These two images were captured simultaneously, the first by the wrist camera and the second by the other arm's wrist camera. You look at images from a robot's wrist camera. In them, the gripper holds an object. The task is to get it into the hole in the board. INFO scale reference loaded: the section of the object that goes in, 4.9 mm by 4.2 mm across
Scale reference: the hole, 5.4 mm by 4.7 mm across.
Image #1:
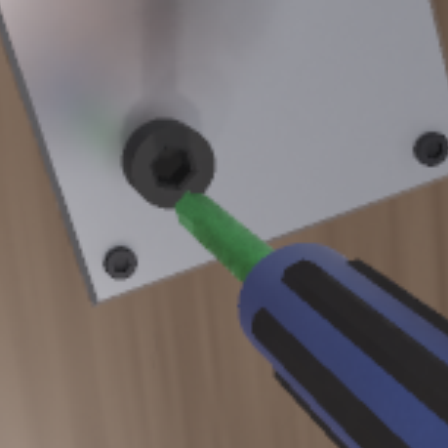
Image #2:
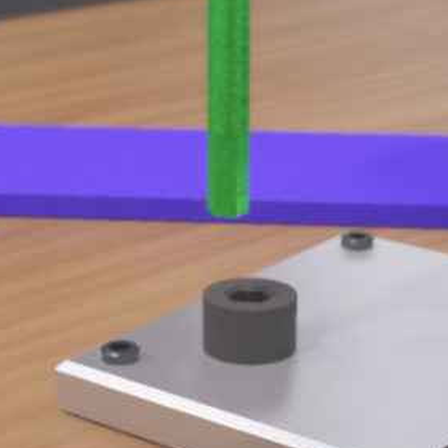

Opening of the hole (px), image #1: [173, 167]
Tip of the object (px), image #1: [191, 208]
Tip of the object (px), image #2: [227, 212]
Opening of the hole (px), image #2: [250, 293]
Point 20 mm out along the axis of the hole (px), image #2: [251, 132]
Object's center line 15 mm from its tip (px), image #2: [228, 87]
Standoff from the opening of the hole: 11 mm
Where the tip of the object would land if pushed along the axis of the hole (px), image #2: [227, 298]
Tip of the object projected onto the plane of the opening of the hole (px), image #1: [172, 191]

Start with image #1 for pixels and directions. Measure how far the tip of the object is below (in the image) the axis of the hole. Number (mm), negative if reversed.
3

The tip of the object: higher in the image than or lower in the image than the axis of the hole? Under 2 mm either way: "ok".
Lower

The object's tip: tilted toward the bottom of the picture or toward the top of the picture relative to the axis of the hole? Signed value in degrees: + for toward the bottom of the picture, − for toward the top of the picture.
0
